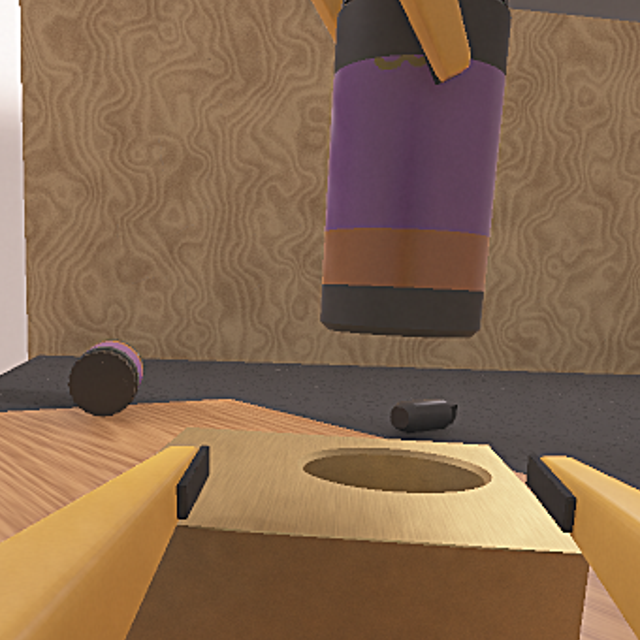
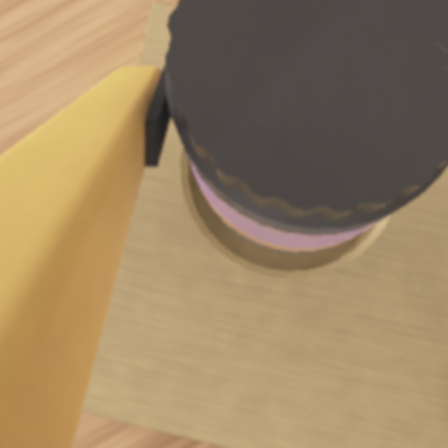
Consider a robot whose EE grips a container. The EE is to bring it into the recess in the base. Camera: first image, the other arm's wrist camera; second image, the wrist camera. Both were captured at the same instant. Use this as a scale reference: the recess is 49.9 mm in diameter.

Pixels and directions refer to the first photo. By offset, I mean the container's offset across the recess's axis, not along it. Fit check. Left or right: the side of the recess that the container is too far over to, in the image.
Left

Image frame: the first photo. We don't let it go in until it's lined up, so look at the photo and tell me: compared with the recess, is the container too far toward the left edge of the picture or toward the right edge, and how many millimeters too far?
Toward the left edge, 1.4 mm
